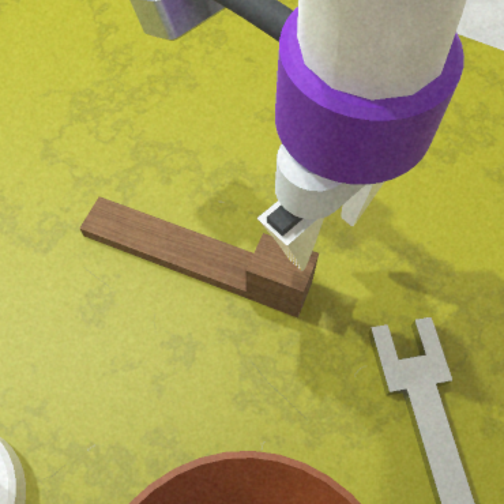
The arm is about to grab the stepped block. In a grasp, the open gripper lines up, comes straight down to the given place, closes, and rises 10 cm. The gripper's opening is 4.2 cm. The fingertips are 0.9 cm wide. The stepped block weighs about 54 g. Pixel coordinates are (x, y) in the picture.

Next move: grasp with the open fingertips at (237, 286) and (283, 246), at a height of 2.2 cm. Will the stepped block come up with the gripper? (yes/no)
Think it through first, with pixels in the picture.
Way in: clear.
The fingers overlap it by 2.3 cm from their tips.
Width at the pads: 3.2 cm
Once gripped, the pads press on it about 10° from head-on.
Weight: about 54 g
Center of mass: (227, 261), 2.3 cm horizontally from the middle of where it's gripped
The pads can hold that.
Answer: yes
